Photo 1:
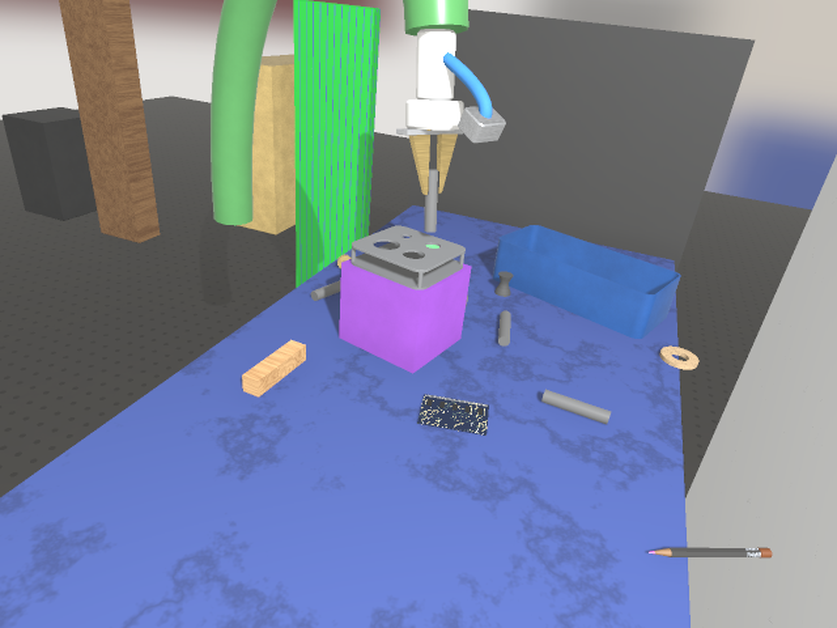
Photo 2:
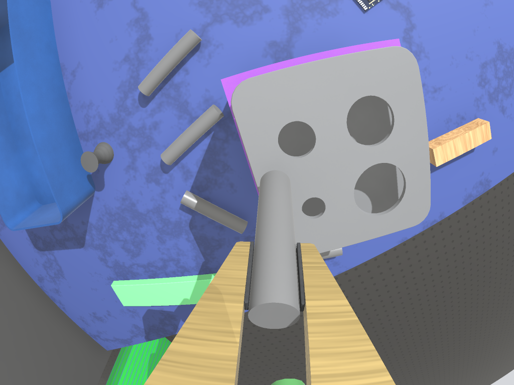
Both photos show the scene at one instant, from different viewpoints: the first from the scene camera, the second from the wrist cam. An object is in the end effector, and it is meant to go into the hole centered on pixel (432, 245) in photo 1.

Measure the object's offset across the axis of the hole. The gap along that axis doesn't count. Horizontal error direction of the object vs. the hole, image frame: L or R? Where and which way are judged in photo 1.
L
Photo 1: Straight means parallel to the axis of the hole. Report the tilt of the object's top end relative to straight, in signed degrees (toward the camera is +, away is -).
-8°
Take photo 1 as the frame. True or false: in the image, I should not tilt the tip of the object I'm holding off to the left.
False
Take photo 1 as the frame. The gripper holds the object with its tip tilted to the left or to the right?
The tip is tilted to the right.
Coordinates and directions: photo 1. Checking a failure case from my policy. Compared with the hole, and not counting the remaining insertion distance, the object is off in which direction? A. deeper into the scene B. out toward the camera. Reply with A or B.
A
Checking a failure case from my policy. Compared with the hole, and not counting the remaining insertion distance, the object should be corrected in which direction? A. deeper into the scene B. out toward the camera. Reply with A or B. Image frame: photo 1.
B
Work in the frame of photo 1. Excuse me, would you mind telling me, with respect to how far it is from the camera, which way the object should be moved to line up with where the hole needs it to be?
Nearer the camera
